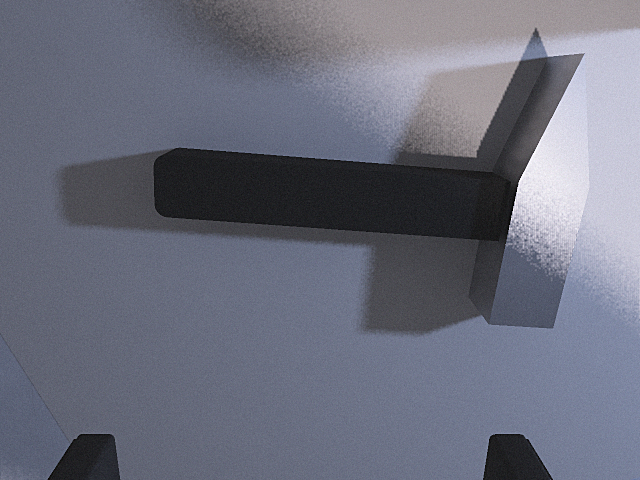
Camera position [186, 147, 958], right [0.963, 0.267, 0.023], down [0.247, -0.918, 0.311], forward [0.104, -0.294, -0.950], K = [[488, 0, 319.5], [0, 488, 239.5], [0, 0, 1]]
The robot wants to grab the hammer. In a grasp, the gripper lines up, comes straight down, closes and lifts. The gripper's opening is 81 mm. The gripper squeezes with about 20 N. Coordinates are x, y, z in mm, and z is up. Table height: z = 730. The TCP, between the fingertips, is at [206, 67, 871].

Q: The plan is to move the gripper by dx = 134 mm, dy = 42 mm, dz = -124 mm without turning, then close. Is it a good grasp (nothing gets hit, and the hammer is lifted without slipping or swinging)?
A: No

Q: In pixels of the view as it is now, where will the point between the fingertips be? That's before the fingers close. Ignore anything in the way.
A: [606, 255]

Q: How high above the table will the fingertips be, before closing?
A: 17 mm
